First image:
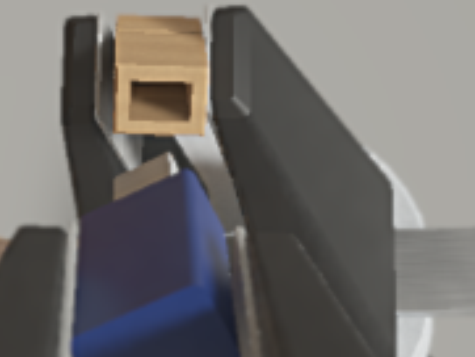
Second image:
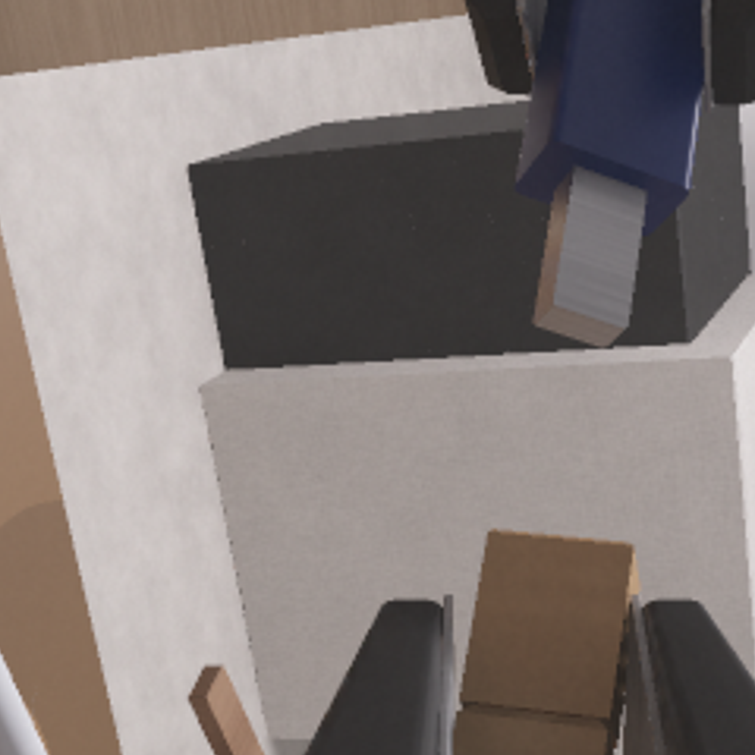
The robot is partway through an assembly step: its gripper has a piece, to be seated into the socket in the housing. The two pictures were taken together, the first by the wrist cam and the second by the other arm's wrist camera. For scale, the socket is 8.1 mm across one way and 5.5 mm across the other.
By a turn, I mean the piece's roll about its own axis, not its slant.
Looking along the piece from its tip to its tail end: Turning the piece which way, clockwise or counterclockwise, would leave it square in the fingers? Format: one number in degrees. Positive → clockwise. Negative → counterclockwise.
-29
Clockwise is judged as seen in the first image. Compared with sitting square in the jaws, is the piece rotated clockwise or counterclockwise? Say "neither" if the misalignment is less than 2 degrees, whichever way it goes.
Counterclockwise
